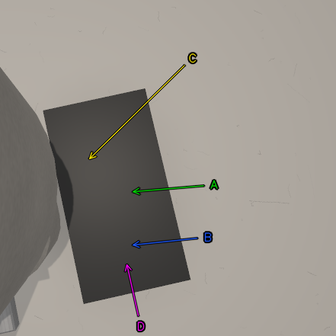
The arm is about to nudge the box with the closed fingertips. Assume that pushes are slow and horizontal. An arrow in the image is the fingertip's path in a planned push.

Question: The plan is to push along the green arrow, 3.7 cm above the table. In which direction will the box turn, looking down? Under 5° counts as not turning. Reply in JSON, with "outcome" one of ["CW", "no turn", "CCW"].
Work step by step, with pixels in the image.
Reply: The push goes from (203, 185) to (133, 191).
In the image, it goes mostly left.
The center of mass is at (112, 192).
The push's line passes through the center of mass.
Pushing left, through the center of mass, slides it with almost no turn.
Answer: {"outcome": "no turn"}
